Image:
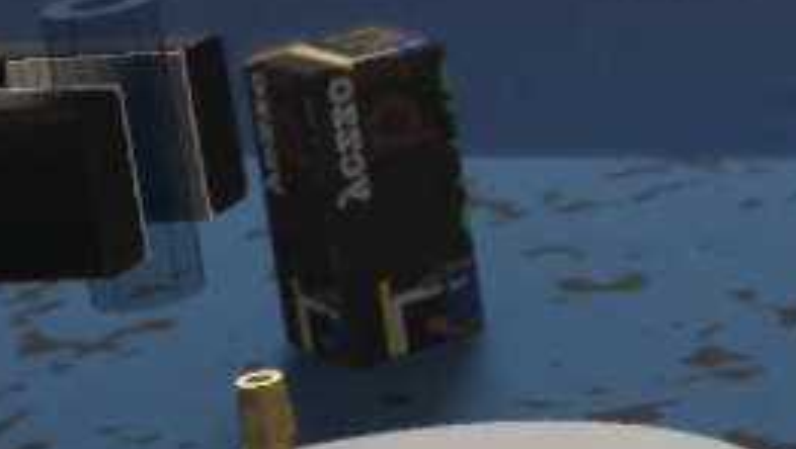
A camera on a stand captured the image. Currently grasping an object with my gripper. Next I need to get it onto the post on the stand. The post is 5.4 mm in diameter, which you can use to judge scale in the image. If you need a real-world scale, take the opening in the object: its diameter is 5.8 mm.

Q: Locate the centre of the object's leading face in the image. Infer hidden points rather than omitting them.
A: [149, 295]

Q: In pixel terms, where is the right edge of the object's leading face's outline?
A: [206, 285]

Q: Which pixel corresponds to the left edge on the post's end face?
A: [236, 383]

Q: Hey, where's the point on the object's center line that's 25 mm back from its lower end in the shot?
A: [103, 32]

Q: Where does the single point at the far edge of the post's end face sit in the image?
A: [257, 372]

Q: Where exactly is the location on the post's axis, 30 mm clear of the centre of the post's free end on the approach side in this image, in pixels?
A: [207, 63]

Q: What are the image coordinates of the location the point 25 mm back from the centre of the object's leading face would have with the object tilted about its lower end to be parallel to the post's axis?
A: [105, 32]

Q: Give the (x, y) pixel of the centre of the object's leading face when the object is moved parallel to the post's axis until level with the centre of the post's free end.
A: [164, 390]

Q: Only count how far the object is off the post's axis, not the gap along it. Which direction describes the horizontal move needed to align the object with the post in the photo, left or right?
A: Right

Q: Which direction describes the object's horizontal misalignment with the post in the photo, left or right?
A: Left

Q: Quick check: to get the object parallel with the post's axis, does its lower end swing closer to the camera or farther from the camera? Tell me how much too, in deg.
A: closer, 0.3 degrees

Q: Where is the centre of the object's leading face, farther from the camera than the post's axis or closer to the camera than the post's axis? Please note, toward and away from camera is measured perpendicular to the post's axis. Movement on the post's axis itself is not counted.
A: farther
